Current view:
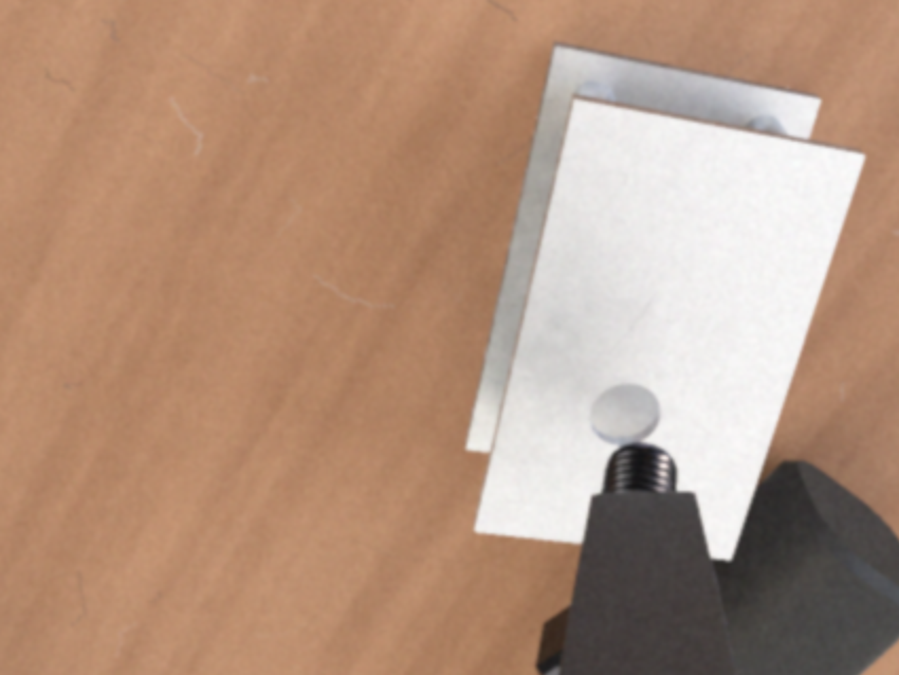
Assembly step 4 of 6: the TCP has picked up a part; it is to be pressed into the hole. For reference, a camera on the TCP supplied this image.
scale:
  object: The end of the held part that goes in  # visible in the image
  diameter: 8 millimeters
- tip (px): (641,469)
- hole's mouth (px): (625,415)
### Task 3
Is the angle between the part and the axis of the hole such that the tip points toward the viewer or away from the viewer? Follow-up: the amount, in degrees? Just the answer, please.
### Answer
toward, 2°
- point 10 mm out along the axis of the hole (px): (639,462)
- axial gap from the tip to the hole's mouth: 11.4 mm
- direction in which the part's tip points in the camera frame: [0.07, -0.58, 0.81]
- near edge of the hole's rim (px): (616,385)
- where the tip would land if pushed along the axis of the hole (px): (626,414)
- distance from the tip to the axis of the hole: 0.1 mm
